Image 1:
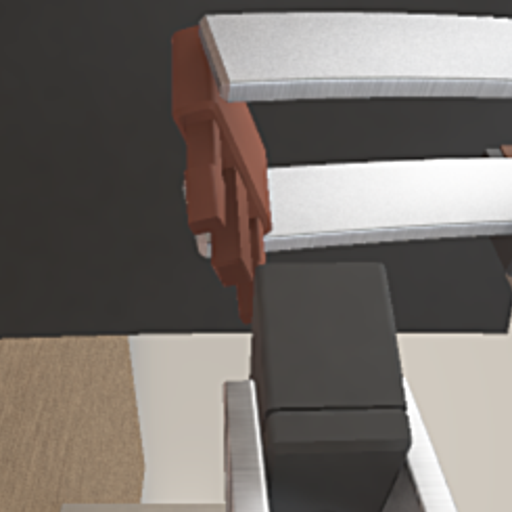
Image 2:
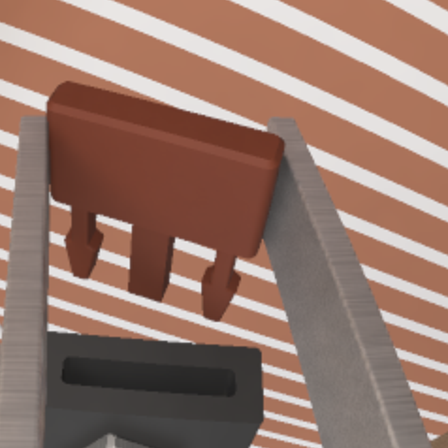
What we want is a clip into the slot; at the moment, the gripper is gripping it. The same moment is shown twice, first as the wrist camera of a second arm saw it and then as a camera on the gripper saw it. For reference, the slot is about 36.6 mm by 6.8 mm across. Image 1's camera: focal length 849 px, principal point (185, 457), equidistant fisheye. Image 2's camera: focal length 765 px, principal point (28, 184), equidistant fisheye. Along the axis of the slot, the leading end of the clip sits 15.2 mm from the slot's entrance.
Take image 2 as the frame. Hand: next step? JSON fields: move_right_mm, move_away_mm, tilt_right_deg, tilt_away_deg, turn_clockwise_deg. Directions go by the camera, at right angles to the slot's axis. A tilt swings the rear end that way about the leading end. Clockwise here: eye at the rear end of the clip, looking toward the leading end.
{"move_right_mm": 3.6, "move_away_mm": -11.2, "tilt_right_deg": 2, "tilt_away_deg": 0, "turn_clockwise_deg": -18}
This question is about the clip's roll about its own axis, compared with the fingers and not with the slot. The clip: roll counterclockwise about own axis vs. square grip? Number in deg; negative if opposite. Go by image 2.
-24
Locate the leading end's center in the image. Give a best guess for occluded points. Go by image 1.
(232, 274)
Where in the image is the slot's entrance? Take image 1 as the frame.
(306, 355)
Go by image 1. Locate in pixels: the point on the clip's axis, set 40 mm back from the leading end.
(222, 113)
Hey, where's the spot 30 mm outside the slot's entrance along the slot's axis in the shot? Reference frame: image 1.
(292, 217)
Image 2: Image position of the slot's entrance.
(149, 377)
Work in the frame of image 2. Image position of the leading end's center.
(148, 289)
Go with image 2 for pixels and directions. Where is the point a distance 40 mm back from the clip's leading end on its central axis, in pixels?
(162, 142)
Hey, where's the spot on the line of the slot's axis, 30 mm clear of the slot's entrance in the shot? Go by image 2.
(167, 293)
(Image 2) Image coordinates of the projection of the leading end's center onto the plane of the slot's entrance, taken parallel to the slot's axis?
(141, 330)
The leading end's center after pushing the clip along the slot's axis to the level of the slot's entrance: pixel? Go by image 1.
(236, 349)
